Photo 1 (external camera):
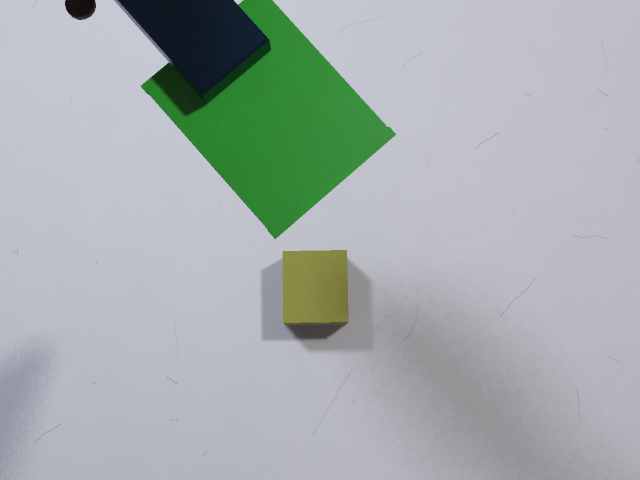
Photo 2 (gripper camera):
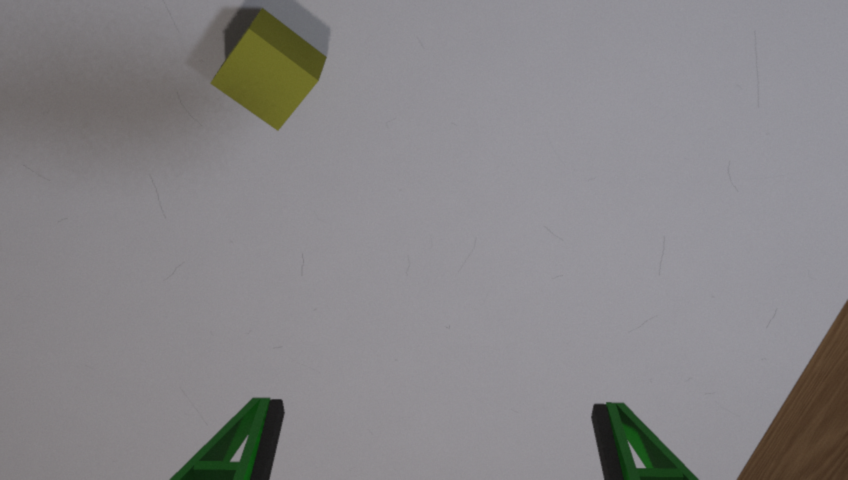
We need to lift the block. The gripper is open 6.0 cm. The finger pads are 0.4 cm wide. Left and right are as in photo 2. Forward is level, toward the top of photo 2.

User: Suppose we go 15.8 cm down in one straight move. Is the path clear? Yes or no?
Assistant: Yes
